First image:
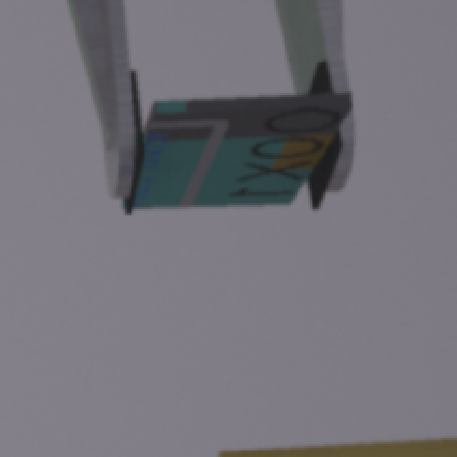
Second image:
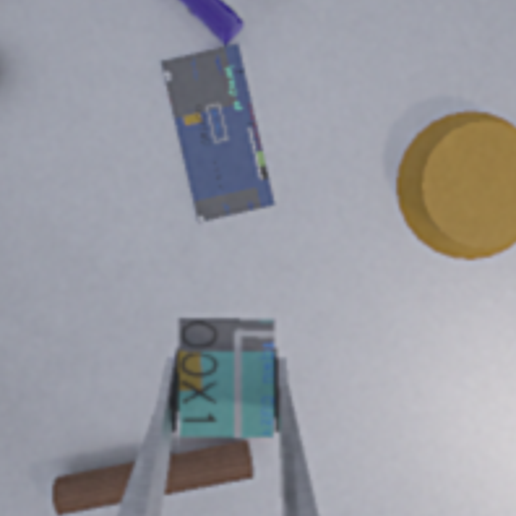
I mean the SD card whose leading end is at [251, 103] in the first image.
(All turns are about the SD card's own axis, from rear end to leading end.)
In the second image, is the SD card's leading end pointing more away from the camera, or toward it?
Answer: toward
